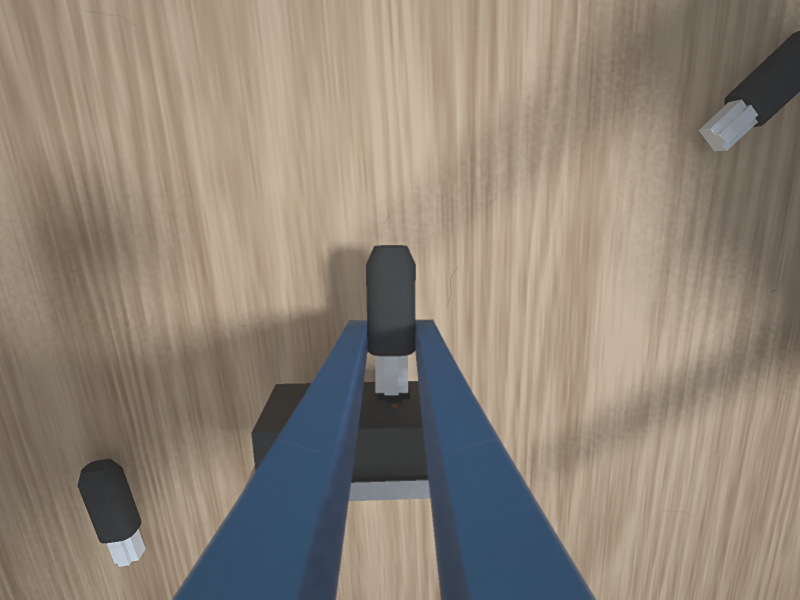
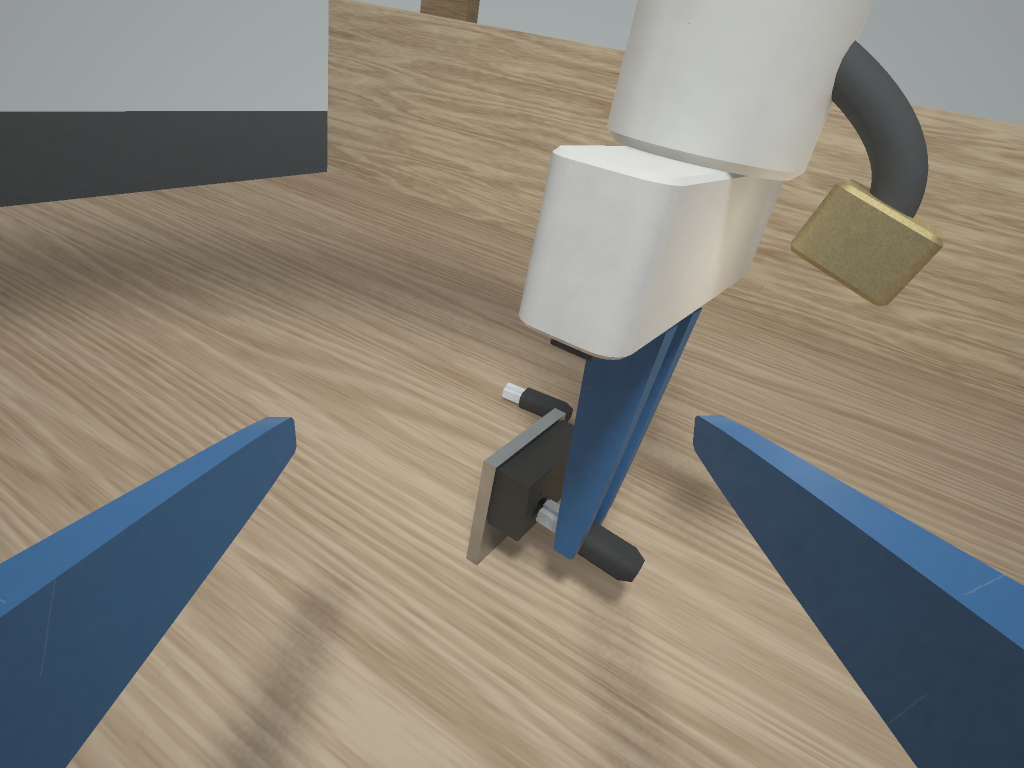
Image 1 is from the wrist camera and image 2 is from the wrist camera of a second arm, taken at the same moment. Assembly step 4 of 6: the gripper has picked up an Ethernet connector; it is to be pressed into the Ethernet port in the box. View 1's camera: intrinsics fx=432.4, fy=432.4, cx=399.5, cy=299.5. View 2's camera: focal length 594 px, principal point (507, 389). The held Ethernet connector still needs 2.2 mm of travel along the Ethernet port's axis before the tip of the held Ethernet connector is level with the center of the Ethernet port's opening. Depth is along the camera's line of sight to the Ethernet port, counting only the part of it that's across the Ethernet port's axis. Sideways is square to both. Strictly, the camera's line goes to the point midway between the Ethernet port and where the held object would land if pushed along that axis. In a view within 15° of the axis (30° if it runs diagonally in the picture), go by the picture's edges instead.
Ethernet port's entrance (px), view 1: (393, 394)
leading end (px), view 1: (391, 389)
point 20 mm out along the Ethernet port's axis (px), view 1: (393, 344)
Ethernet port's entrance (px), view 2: (538, 507)
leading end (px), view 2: (543, 509)
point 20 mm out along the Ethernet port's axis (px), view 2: (573, 528)
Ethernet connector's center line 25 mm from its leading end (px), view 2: (586, 537)
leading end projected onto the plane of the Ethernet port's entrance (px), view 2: (539, 507)
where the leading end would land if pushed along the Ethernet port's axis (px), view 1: (391, 394)

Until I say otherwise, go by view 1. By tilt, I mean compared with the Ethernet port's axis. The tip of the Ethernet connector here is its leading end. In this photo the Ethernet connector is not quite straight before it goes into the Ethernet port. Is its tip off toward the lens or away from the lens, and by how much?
Toward the lens, 3.5°

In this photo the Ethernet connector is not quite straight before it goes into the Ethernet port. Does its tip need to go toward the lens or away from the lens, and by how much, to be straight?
Away from the lens, 3.5°

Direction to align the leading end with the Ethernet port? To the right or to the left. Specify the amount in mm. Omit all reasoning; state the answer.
0.7 mm right

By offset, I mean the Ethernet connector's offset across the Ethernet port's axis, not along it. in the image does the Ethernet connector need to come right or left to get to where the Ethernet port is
right

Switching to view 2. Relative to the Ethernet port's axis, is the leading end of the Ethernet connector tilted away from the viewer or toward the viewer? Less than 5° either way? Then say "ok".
ok

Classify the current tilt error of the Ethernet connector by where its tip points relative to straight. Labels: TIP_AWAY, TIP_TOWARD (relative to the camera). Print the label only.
TIP_TOWARD
